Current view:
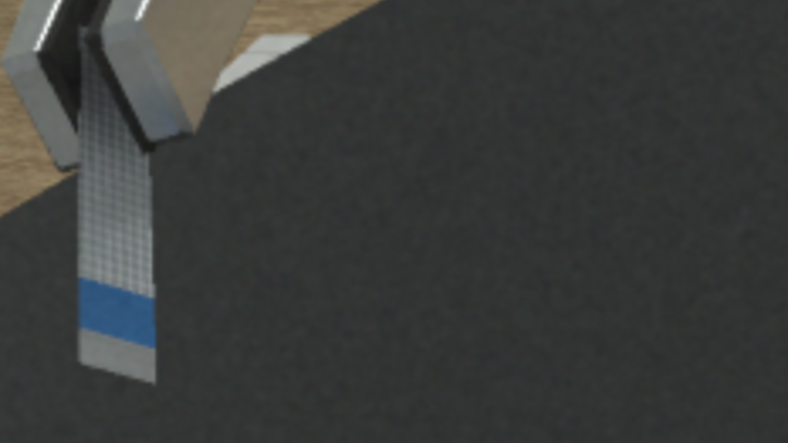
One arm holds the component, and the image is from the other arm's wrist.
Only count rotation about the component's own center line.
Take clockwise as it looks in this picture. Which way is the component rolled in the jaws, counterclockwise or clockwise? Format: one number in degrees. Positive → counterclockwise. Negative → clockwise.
30

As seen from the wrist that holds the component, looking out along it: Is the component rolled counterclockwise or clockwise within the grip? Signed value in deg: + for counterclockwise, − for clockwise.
-30
